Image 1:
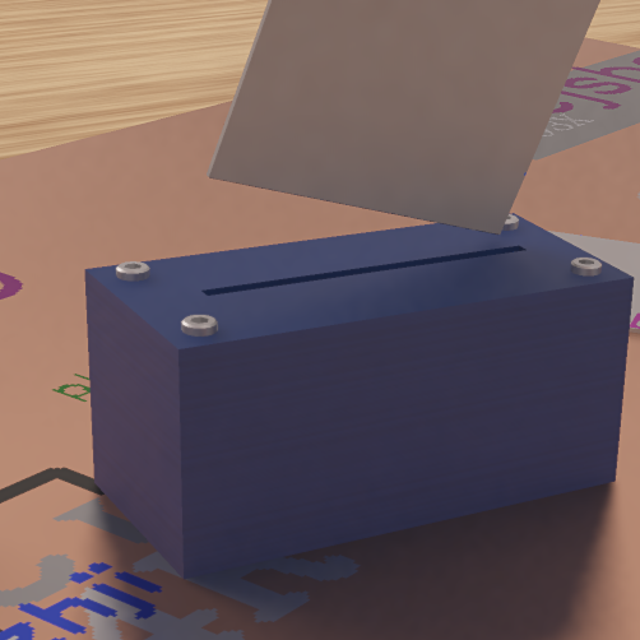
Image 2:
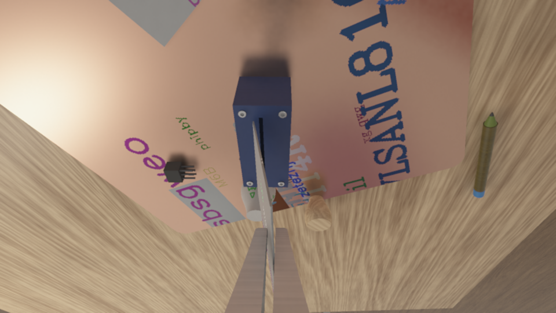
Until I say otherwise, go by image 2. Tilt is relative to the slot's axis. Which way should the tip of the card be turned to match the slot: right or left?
Right
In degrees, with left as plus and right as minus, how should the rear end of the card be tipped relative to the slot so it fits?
+8°
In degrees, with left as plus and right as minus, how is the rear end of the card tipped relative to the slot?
-8°
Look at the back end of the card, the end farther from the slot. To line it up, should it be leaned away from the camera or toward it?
Away
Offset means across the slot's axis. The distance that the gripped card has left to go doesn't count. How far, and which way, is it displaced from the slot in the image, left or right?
3.7 mm left
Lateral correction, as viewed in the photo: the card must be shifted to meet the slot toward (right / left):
Right
